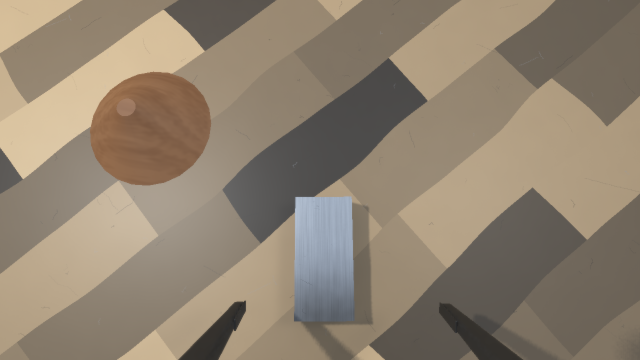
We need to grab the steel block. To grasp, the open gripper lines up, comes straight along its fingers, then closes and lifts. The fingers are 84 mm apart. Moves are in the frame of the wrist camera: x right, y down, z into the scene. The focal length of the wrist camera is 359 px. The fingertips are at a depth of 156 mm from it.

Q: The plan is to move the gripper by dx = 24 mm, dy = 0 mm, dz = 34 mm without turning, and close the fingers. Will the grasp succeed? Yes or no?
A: No
